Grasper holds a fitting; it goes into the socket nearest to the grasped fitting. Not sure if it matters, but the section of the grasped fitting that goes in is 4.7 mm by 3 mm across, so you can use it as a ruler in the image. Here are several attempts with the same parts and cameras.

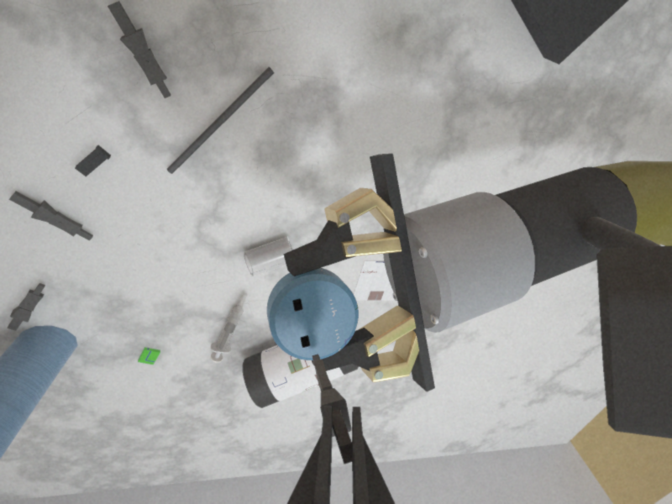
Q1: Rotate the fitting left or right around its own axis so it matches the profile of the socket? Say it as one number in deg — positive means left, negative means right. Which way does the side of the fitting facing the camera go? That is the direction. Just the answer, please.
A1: -1
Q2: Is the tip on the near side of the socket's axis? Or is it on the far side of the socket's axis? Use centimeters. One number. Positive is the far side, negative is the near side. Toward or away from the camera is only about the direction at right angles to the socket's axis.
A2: +0.58
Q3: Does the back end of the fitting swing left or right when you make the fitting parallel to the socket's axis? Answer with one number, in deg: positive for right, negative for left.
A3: +2
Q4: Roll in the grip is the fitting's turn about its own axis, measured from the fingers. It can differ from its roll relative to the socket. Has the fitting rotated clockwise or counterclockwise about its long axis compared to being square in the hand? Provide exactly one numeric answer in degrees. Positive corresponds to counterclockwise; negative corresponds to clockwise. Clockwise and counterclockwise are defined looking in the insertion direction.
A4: +10

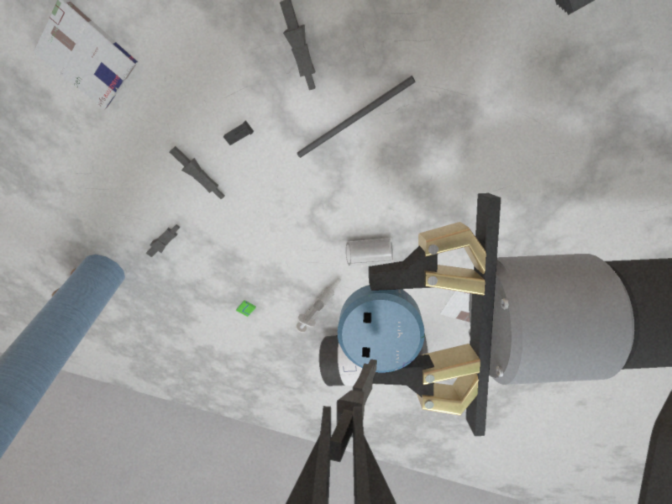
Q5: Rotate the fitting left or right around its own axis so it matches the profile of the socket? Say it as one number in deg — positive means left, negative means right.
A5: -1
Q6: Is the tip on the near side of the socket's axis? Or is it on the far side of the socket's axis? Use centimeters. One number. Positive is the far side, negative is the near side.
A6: -0.38
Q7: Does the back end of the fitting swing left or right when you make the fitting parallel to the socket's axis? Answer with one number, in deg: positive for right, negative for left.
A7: +12
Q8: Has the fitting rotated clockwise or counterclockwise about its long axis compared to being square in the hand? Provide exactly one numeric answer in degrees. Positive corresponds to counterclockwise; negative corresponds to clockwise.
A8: 0

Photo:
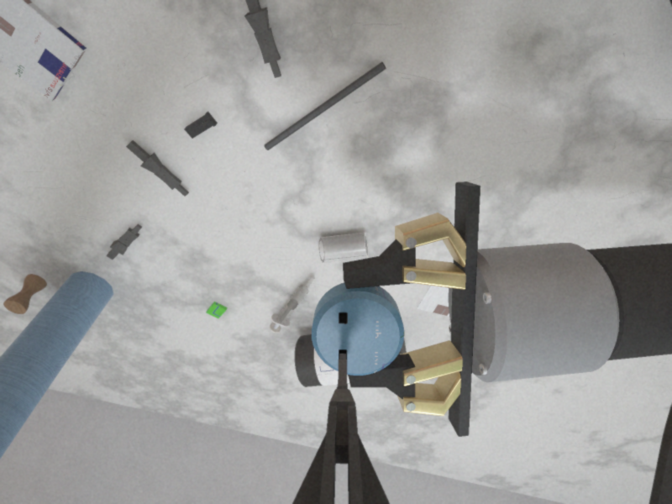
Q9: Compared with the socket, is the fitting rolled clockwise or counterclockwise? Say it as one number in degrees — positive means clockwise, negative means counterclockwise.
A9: 0
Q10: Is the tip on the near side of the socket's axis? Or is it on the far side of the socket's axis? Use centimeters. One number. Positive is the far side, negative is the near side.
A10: 0.00
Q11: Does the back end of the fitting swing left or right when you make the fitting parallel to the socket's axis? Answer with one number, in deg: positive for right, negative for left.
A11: 0
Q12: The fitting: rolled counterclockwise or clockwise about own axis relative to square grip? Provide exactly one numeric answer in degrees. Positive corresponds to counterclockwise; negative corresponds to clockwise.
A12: 0

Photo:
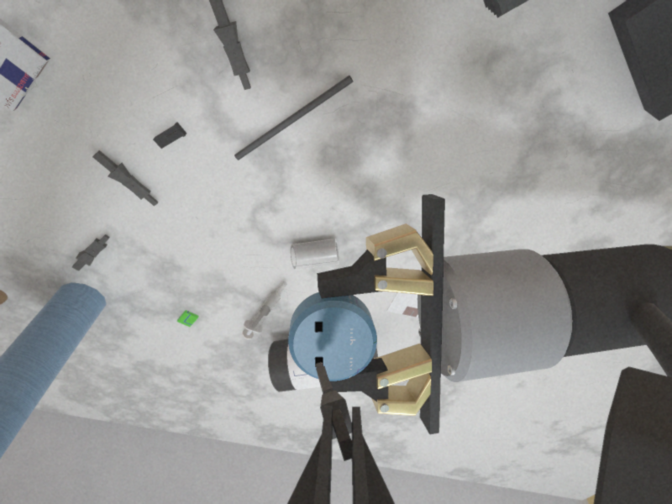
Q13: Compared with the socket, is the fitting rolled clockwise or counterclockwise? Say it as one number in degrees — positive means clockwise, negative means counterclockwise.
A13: -13
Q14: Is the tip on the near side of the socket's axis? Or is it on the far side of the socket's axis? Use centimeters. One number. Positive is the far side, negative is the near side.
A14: -0.31
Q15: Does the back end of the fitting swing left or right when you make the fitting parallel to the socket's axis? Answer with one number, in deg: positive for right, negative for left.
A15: -8
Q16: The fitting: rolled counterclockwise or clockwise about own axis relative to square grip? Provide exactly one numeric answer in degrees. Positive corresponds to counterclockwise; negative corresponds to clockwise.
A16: +14
